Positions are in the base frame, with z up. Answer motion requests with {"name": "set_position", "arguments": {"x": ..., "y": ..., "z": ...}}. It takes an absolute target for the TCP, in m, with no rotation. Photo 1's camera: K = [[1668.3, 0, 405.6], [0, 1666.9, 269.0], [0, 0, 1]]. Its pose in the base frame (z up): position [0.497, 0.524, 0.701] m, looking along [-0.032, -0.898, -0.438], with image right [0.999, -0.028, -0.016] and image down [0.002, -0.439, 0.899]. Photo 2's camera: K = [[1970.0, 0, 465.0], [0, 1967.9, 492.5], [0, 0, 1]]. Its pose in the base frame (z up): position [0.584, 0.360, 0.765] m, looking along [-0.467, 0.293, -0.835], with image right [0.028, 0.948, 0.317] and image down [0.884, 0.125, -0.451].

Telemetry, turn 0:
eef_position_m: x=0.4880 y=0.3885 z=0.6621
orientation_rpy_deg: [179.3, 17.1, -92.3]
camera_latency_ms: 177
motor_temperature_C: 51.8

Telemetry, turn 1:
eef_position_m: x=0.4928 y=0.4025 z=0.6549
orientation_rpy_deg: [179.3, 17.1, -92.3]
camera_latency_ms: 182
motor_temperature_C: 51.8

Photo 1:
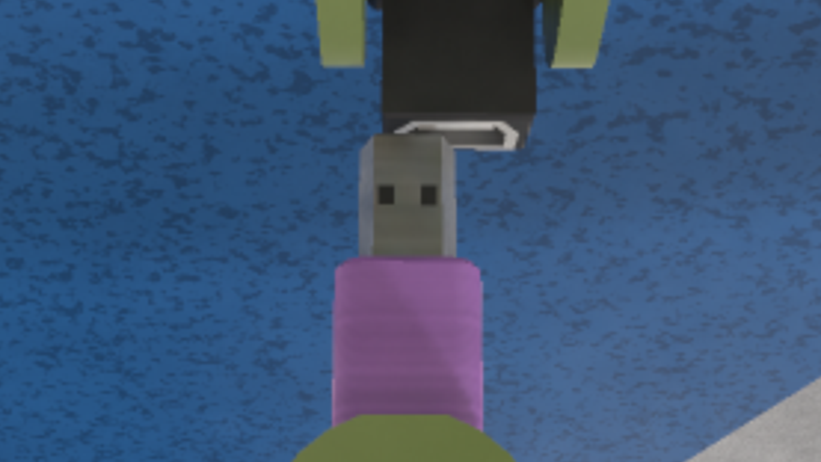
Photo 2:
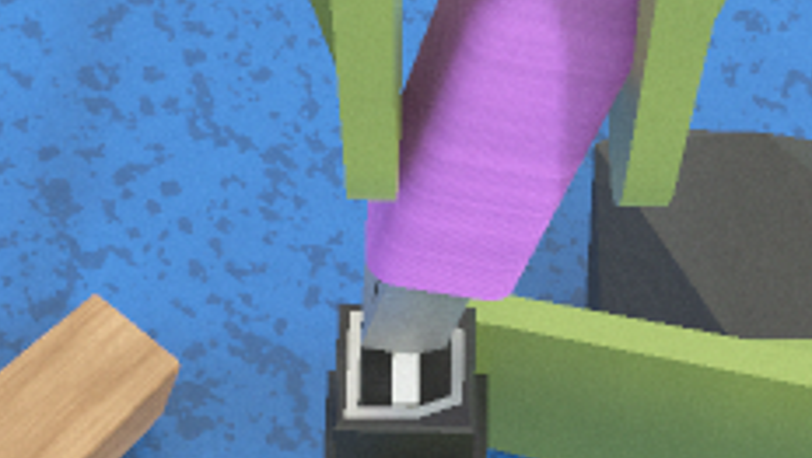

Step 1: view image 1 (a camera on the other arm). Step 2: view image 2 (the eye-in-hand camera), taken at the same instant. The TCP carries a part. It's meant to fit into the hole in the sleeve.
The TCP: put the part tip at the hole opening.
{"name": "set_position", "arguments": {"x": 0.4969, "y": 0.4030, "z": 0.6535}}

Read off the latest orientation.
[179.3, 17.1, -92.3]
